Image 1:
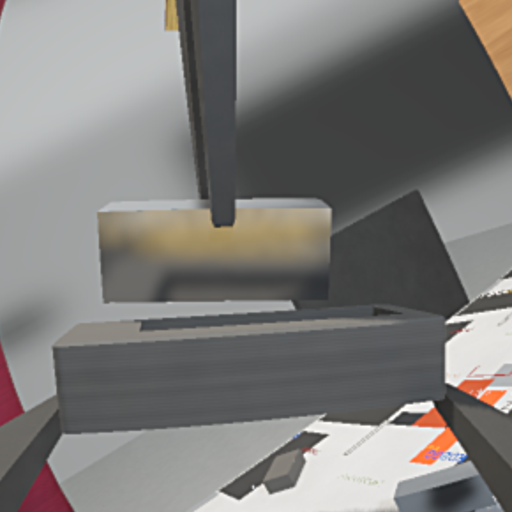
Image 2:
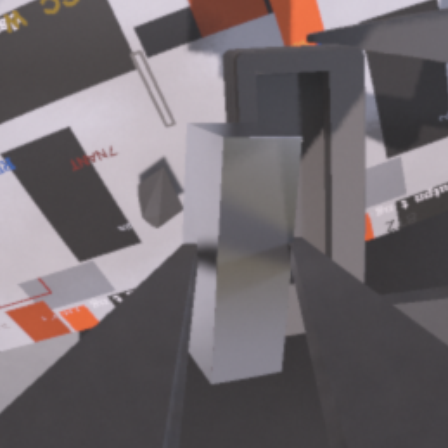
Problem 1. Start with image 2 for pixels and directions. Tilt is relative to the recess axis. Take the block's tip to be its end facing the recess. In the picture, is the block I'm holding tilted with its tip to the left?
Yes
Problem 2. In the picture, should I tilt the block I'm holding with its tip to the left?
No
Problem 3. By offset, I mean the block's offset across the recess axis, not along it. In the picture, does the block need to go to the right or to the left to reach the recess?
It needs to go to the right.
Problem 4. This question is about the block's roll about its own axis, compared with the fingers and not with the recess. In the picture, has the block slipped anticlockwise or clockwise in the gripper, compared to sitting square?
clockwise
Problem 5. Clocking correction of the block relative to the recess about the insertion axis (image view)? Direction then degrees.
CCW 7 deg
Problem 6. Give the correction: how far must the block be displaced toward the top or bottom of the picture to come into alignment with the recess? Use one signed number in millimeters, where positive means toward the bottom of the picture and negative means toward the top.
-9.6 mm
